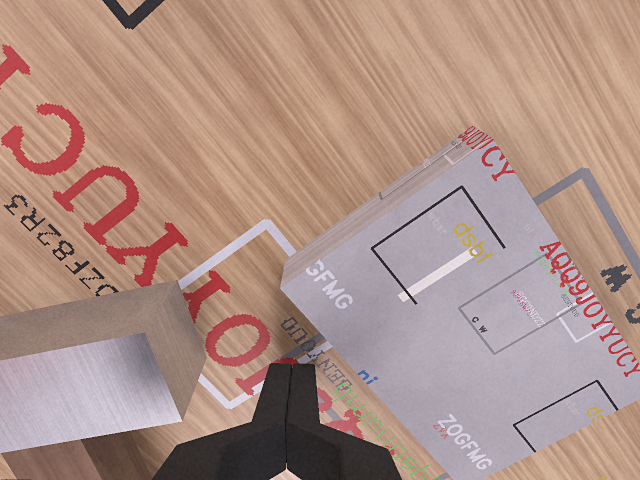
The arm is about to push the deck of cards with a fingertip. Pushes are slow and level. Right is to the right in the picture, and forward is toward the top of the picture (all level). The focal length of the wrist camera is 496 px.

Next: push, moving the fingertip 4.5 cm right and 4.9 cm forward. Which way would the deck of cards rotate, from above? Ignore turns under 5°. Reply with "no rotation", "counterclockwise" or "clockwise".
clockwise

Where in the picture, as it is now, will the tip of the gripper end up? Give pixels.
[460, 236]
